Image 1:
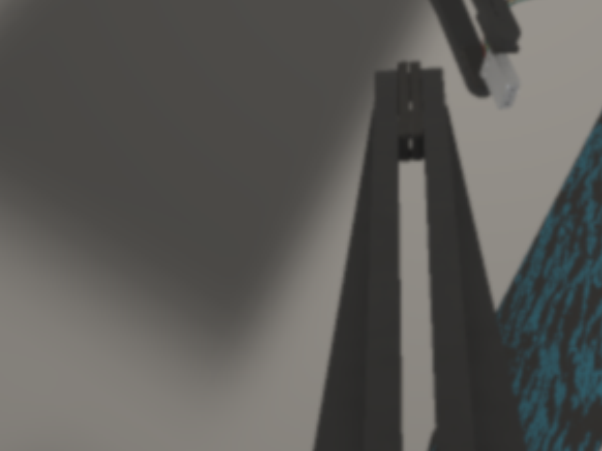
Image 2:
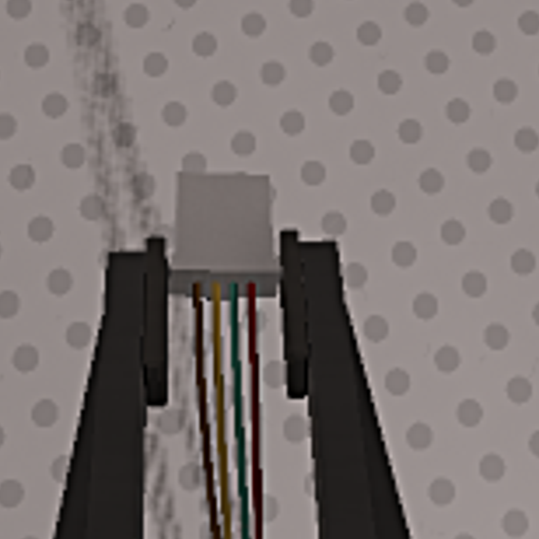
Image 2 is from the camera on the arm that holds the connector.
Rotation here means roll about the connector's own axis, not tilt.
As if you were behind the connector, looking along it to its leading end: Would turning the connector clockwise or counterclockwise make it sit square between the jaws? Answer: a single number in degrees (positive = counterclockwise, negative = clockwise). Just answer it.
7
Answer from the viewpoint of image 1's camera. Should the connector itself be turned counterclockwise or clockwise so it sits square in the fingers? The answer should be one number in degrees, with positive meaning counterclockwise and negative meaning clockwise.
-7
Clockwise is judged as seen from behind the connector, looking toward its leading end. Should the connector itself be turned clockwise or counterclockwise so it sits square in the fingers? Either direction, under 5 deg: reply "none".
Counterclockwise
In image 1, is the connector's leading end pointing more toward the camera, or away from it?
Toward
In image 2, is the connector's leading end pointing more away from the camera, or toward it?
Away
